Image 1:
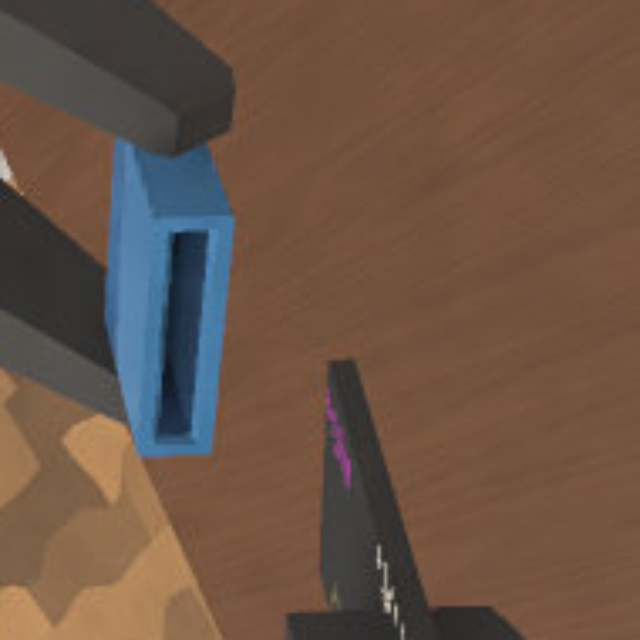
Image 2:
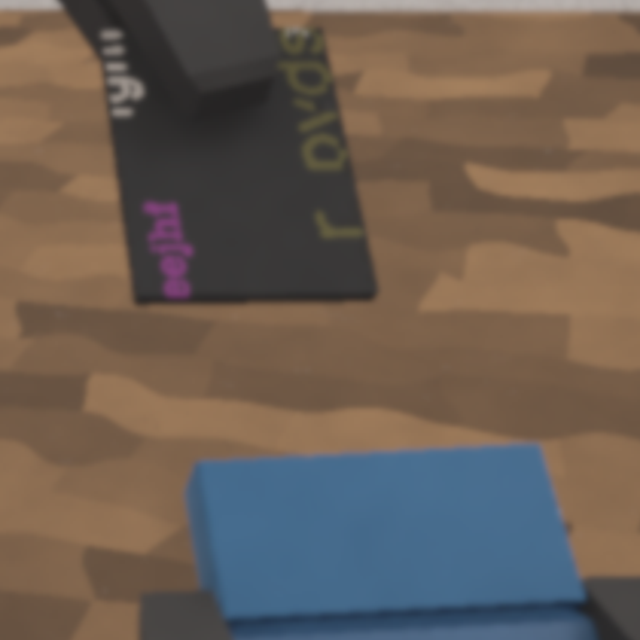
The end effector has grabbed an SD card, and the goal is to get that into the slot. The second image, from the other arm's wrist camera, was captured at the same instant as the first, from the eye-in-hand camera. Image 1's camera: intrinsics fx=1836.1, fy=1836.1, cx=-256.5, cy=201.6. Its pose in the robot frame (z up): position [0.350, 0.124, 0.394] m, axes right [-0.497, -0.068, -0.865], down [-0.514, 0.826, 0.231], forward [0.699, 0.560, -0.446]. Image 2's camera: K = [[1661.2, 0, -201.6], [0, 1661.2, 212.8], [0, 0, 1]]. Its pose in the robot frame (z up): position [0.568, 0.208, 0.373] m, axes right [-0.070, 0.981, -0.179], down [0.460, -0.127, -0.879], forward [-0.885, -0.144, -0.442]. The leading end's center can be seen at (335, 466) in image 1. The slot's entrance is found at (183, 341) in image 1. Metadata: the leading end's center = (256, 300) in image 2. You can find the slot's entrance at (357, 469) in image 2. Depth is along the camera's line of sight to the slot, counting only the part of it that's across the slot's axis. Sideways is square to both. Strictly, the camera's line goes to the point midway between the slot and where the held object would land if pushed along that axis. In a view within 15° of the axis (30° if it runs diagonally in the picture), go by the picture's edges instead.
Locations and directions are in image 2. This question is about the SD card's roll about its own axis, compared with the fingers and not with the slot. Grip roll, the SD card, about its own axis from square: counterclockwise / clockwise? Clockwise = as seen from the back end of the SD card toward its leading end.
Counterclockwise

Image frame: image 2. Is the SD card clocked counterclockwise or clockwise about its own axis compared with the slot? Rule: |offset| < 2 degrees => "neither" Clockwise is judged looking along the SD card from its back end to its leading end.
Counterclockwise

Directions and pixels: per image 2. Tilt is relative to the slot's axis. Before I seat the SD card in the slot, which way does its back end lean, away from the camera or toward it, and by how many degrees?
Toward the camera, by 4 degrees.

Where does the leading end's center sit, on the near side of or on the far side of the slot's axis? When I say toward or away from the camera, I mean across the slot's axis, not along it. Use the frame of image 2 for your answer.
Far side

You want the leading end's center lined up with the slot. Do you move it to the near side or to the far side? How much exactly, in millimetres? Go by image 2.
Near side, 7.4 mm

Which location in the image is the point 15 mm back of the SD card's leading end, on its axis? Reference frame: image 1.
(370, 596)

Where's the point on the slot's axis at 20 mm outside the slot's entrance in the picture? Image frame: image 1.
(225, 482)

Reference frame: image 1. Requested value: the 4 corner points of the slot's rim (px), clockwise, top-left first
(174, 235), (210, 234), (191, 439), (158, 440)

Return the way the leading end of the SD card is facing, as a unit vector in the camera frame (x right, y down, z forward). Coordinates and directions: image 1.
[0.08, -0.57, 0.82]

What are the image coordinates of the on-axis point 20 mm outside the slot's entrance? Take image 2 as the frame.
(312, 271)

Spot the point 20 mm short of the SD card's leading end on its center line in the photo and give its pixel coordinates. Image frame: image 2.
(226, 127)

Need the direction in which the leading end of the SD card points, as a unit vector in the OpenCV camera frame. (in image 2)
[0.03, 0.88, -0.48]

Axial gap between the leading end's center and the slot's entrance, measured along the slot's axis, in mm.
22.0 mm

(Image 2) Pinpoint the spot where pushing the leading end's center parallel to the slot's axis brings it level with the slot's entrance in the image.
(300, 509)

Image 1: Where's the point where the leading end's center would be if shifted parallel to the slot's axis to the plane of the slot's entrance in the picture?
(277, 310)
